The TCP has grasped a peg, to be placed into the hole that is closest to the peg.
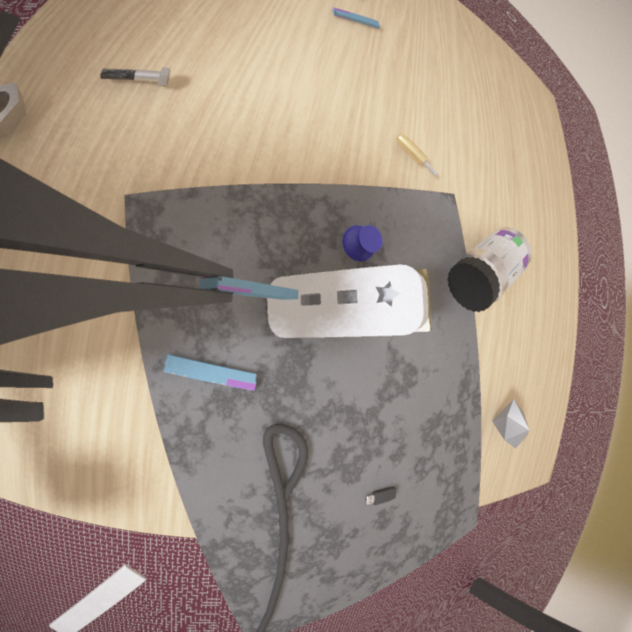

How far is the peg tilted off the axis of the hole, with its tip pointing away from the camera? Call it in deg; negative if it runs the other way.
-2

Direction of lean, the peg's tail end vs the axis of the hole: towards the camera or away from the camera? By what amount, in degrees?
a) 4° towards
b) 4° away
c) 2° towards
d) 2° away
d

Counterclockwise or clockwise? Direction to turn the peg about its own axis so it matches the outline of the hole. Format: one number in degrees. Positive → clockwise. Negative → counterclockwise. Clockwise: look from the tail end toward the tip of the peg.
-4

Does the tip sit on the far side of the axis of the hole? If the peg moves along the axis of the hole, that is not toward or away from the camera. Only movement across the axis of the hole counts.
yes

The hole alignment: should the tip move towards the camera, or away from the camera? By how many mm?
towards, 3 mm

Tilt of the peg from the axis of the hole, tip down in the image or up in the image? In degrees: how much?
down, 2°

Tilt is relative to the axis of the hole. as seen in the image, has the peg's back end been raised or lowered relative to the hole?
it's been raised.
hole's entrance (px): (310, 299)
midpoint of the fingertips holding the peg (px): (228, 286)
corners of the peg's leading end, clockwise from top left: (281, 291), (298, 290), (298, 298), (281, 298)
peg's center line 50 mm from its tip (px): (215, 284)
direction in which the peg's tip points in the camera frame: [0.44, 0.02, 0.90]
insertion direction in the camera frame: [0.42, -0.02, 0.91]
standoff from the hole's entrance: 16 mm
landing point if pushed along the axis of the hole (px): (304, 295)
